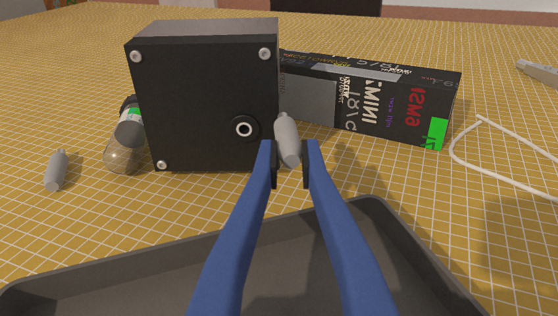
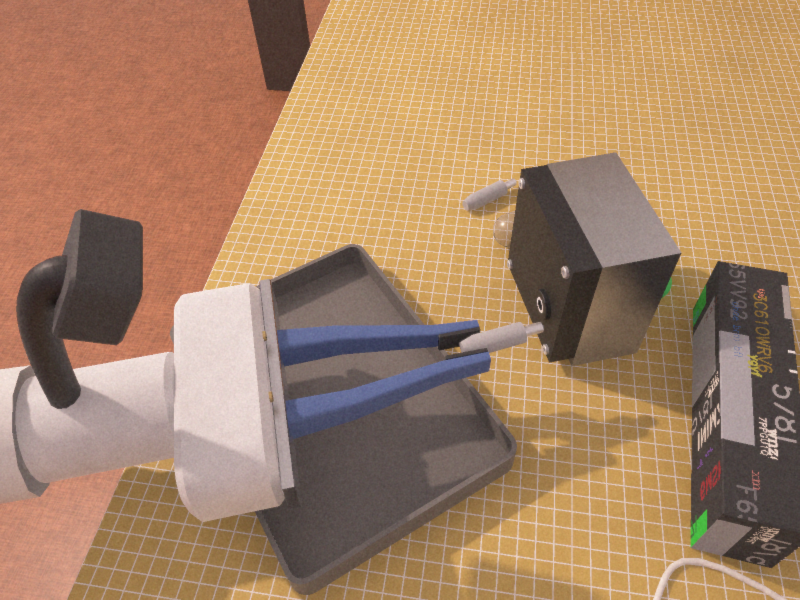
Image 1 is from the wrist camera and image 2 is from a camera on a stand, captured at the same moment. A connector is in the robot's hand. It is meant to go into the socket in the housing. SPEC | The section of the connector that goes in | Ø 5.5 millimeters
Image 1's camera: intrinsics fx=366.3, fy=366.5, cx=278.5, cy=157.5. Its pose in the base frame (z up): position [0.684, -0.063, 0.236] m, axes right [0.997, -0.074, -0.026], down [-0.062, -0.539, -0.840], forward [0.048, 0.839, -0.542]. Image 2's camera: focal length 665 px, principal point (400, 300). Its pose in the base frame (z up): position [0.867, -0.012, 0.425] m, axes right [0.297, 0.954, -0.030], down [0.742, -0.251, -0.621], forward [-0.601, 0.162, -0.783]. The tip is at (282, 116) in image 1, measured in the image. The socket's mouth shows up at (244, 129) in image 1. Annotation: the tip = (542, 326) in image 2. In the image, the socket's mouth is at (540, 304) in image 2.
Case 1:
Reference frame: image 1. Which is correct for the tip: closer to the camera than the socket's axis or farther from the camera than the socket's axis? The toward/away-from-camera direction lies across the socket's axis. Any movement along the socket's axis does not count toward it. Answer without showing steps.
closer
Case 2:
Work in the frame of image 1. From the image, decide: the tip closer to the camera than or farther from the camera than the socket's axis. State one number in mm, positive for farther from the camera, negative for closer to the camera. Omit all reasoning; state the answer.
-15
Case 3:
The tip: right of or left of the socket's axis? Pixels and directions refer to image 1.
right
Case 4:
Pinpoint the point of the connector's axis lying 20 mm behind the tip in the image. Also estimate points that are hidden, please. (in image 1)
(286, 134)
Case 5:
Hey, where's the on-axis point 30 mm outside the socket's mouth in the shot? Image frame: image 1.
(238, 158)
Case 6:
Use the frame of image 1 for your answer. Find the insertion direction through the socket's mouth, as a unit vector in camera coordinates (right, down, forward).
[0.02, -0.54, 0.84]
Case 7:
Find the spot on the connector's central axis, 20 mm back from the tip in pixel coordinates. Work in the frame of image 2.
(505, 337)
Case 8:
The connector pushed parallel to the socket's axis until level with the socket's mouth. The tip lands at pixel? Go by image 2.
(557, 323)
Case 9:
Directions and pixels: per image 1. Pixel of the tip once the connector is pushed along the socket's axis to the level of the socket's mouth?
(282, 109)
